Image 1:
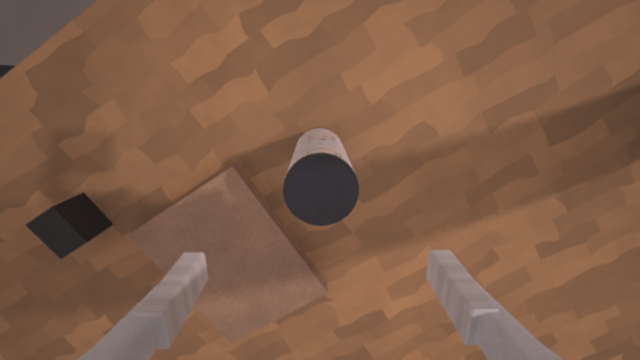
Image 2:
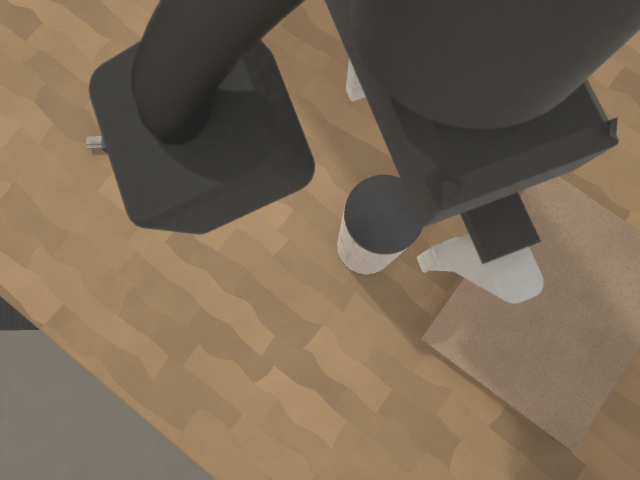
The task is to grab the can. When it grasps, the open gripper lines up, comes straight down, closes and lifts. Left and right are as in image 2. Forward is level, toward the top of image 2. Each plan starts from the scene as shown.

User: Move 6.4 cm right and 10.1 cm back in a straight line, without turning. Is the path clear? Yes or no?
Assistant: Yes

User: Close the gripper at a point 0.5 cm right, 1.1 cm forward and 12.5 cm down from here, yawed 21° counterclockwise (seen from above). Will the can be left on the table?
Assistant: No

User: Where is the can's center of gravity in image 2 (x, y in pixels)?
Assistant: (373, 232)
